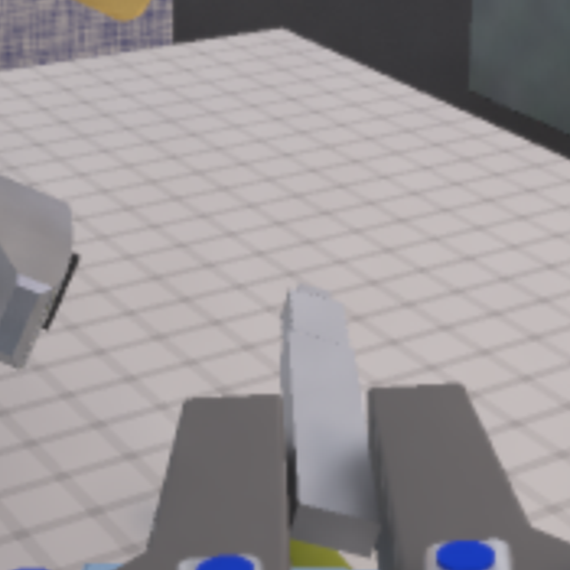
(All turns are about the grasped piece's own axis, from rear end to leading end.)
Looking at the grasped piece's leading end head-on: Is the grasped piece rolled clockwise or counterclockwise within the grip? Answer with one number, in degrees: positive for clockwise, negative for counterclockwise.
-19
